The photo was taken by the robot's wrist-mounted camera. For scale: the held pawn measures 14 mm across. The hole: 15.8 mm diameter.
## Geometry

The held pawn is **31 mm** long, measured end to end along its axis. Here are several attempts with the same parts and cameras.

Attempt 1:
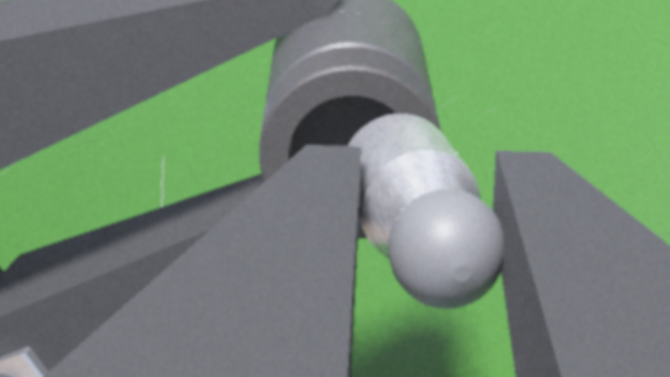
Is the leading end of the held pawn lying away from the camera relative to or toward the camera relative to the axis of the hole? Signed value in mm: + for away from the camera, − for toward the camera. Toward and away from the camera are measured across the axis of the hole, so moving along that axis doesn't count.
0.5
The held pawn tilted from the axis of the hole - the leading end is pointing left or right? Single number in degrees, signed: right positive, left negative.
-10.3
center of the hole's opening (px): (351, 155)

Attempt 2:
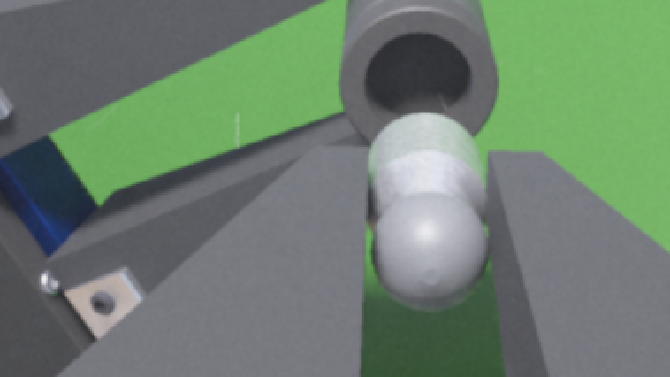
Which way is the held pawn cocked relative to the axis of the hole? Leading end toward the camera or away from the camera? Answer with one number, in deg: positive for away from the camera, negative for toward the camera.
0.4
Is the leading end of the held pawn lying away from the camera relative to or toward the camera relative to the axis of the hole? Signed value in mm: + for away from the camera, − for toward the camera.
0.1
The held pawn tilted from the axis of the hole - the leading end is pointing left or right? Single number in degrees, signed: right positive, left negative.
-0.1
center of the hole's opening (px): (418, 84)
